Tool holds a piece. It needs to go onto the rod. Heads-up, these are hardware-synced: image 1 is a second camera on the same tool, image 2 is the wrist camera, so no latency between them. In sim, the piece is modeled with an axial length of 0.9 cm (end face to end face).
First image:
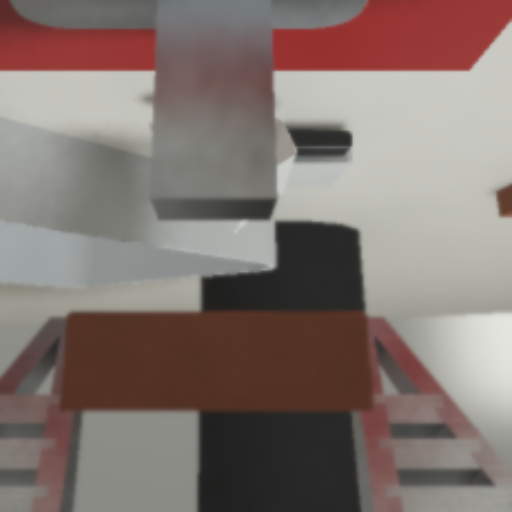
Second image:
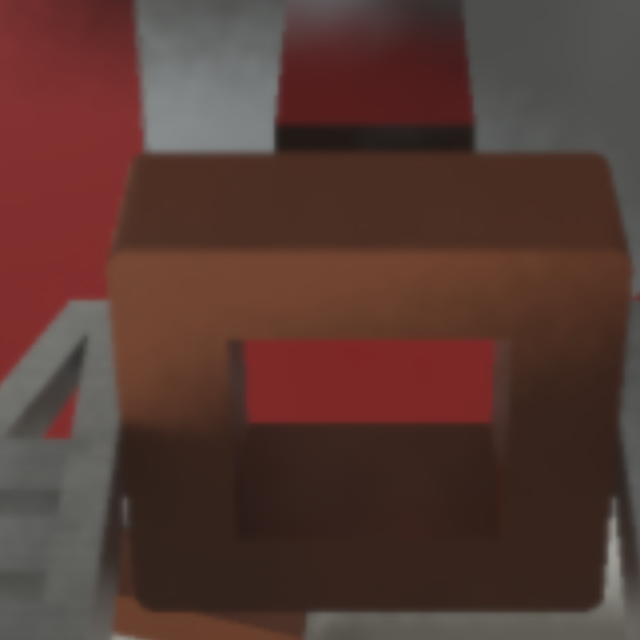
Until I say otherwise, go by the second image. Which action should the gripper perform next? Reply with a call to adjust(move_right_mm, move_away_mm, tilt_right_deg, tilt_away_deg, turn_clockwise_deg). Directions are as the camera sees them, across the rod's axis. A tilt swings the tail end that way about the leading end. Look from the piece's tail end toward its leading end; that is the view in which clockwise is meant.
adjust(0.4, 0.3, 0, 0, 0)
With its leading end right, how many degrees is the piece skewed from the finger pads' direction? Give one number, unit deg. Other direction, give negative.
0
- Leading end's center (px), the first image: (217,319)
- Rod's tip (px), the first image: (214,210)
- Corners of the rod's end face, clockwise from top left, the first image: (150,198), (277,198), (270,220), (158,220)
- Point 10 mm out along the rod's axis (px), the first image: (214,291)
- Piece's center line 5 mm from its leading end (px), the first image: (217,364)
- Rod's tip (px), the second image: (374,204)
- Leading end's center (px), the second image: (369,331)
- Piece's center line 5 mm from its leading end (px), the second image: (369,388)
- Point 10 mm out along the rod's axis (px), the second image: (375,299)
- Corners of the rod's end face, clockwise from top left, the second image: (274,125), (475,125), (469,279), (279,279)
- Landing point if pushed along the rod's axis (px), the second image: (369,201)
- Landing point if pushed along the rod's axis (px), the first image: (217,210)
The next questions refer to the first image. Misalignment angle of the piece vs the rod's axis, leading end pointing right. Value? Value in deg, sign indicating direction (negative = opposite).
0
